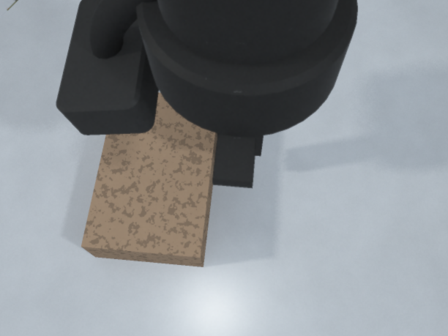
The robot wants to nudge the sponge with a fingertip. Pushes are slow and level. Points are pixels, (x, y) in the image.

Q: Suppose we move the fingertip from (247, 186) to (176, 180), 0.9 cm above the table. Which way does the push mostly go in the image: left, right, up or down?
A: left

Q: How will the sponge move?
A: It slides along with almost no turn.
